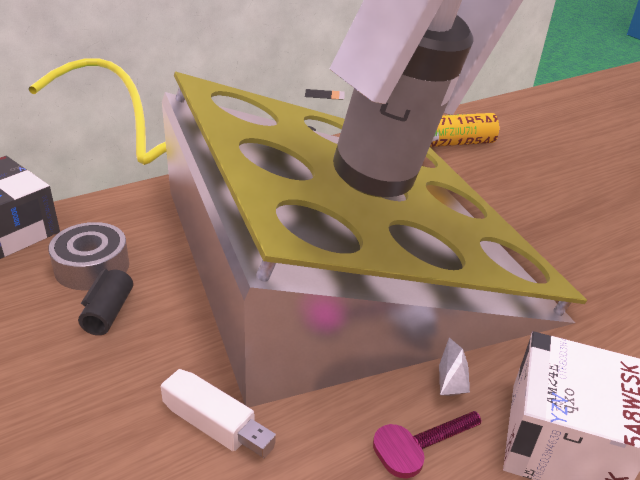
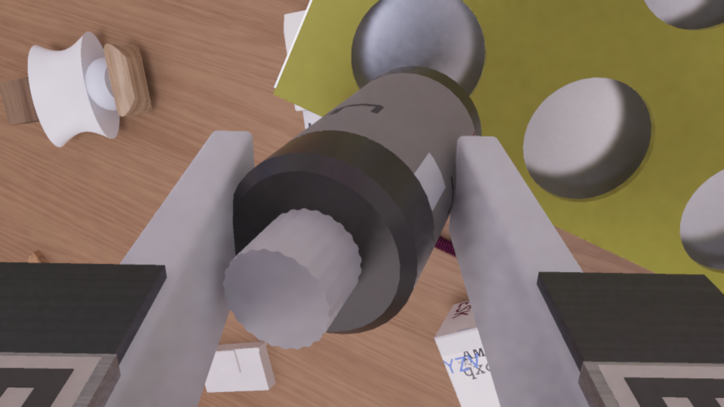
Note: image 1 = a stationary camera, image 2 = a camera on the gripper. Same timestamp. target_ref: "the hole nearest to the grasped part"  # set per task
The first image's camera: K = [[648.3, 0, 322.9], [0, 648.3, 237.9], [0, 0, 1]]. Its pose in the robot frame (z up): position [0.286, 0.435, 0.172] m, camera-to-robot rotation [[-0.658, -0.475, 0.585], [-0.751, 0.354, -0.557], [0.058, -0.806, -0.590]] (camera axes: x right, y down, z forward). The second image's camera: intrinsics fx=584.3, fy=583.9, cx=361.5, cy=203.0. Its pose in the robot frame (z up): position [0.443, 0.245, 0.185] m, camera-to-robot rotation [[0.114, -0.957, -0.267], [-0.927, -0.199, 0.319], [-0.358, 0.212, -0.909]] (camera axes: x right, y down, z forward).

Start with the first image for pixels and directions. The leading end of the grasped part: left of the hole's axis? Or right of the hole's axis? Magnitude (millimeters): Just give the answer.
Right, 9.3 mm
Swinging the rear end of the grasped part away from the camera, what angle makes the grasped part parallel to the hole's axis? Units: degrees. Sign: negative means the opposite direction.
17
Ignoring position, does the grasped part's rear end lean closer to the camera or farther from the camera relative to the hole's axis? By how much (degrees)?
Closer, 17 degrees
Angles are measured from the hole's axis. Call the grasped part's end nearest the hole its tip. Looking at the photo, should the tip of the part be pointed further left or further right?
It should be pointed further left.
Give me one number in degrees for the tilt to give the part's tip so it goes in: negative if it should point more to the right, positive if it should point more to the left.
+6°
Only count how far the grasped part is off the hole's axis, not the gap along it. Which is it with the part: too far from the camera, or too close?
Too close to the camera, 7.3 mm.
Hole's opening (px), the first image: (320, 225)
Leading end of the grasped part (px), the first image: (372, 173)
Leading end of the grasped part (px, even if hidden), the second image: (417, 129)
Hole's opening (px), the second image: (418, 58)
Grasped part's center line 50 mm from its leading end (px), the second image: (339, 223)
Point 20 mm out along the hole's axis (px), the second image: (423, 70)
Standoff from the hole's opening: 31.7 mm
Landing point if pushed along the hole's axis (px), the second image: (410, 100)
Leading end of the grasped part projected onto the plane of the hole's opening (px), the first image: (337, 242)
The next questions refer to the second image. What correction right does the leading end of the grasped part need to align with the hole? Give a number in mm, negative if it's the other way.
1.7
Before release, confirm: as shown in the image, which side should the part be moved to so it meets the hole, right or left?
Right
